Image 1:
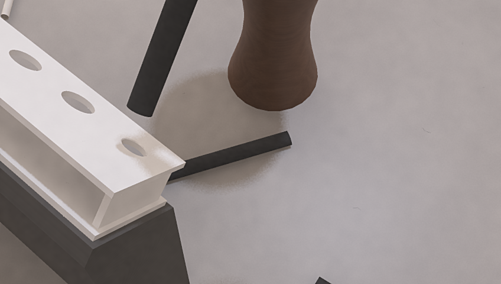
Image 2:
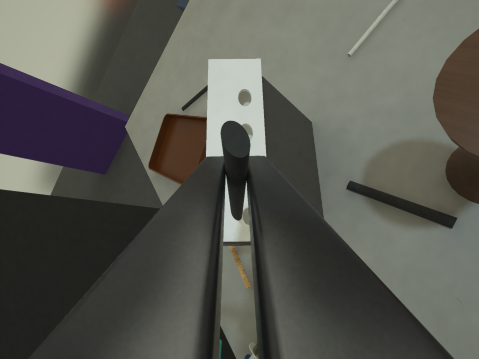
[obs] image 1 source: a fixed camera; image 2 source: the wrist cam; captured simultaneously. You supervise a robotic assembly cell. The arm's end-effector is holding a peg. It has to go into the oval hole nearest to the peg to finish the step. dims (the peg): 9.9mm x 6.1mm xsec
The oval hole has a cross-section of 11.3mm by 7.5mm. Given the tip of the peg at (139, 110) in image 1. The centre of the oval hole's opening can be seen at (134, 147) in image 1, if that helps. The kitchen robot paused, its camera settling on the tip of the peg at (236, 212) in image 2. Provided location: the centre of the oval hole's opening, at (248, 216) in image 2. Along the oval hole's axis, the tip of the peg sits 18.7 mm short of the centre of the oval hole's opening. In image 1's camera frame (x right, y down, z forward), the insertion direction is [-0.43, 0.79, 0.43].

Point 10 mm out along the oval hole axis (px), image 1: (143, 125)
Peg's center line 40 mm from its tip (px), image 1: (178, 9)
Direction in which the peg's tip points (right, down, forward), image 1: [-0.39, 0.82, 0.42]
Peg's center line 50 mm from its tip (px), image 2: (236, 187)
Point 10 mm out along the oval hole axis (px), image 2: (249, 214)
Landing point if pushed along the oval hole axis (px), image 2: (236, 216)
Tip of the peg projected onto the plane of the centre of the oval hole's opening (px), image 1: (121, 151)

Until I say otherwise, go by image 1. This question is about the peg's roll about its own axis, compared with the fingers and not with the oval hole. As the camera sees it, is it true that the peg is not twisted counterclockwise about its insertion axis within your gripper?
No

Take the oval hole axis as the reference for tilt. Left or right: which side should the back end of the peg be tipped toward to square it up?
Right

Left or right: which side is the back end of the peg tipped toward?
Left

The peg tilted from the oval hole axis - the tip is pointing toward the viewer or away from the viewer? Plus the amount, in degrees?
Toward, 1 deg

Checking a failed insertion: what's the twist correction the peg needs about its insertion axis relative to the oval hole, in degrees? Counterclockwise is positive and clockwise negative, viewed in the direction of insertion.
-21°

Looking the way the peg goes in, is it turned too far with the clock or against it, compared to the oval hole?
Against it

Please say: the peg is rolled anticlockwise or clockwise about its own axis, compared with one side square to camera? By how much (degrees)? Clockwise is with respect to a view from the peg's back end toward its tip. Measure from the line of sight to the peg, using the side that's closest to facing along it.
Clockwise, 10 deg

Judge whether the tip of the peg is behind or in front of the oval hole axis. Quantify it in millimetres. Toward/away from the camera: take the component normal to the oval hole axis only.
In front, 6.9 mm

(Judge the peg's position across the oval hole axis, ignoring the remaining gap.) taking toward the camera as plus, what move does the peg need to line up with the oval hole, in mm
-6.9 mm
